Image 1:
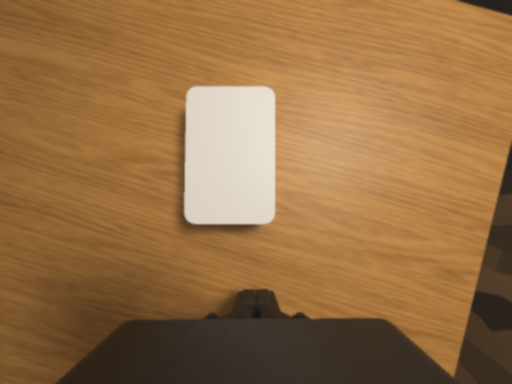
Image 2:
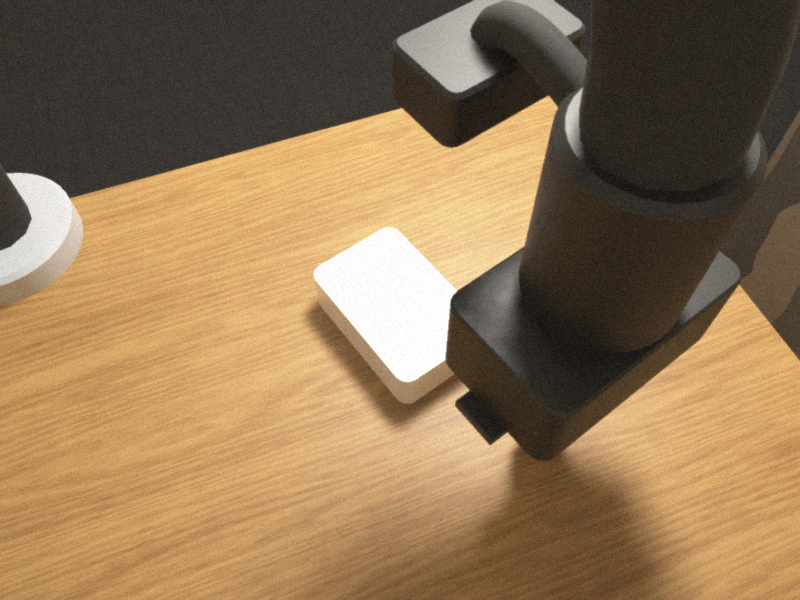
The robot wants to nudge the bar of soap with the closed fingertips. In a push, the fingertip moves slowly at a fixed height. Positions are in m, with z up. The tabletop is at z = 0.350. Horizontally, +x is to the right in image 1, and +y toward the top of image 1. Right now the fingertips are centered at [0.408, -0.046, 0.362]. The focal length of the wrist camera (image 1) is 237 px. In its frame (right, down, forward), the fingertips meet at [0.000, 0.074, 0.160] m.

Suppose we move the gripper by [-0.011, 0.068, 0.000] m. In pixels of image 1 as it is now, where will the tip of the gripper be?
[239, 201]

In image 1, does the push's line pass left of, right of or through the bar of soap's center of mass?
Through it

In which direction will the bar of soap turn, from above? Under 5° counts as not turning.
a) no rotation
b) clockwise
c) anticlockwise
a
